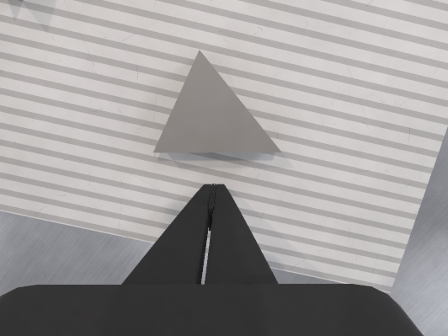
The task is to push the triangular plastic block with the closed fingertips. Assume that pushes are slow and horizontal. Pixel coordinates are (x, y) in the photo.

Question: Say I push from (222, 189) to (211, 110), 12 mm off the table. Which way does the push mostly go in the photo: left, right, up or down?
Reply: up

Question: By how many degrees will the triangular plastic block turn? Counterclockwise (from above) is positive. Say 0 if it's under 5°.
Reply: 0
